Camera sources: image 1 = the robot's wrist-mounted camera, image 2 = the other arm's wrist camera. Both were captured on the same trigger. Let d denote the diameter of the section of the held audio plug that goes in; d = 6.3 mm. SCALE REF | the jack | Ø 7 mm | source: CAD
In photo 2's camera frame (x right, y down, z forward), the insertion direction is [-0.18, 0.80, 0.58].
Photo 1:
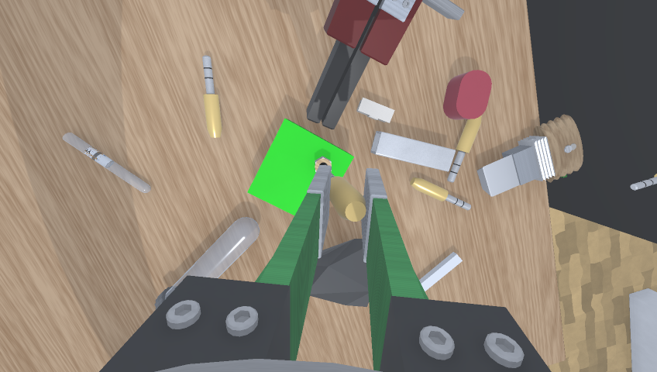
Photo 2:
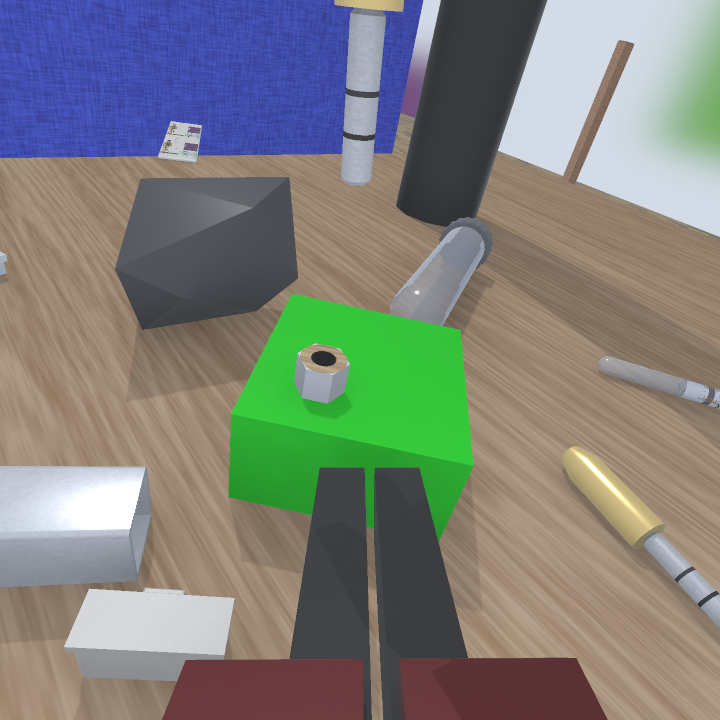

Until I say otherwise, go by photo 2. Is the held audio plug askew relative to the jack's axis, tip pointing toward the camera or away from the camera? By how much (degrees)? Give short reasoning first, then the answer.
Tip at (355, 182)
20 mm back along its center line: (363, 73)
If it were straight, that would be at (373, 74)
The difference has a component of 0.3 px toward the camera
At about 0.57 px/mm, that's 0.3 / 0.57 = 0.5 mm
Its tail end leans asin(0.5 / 20) = 1° that way, so its tip points away from the camera
Answer: Away, 1°
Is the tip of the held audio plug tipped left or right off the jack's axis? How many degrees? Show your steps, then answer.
Tip at (355, 182)
20 mm back along its center line: (363, 73)
If it were straight, that would be at (373, 74)
The difference has a component of 10.0 px left
At about 5.36 px/mm, that's 10.0 / 5.36 = 1.9 mm
Its tail end leans asin(1.9 / 20) = 5° that way, so its tip points right
Answer: Right, 5°
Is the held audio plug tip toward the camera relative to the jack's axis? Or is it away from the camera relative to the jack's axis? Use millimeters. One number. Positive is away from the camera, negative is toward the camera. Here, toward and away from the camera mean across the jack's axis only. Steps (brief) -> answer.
Tip at (355, 182), jack at (323, 358)
Gap along the axis ≈ 47.8 mm
Pushed straight in, it lands at (325, 362)
Its miss has a component of 3.4 px toward the camera
Scale that way ≈ 2.19 px/mm
Offset = 3.4 / 2.19 = 1.6 mm
Answer: -1.6
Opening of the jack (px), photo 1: (323, 166)
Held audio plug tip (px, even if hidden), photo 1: (327, 176)
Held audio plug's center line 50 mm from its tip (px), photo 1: (346, 199)
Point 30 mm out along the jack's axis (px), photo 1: (325, 173)
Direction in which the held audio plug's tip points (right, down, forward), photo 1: [-0.16, -0.23, 0.96]
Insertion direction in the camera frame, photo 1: [-0.07, -0.22, 0.97]
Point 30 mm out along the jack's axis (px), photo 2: (340, 256)
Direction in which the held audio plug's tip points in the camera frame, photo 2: [-0.08, 0.80, 0.60]
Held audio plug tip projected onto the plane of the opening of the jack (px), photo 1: (323, 164)
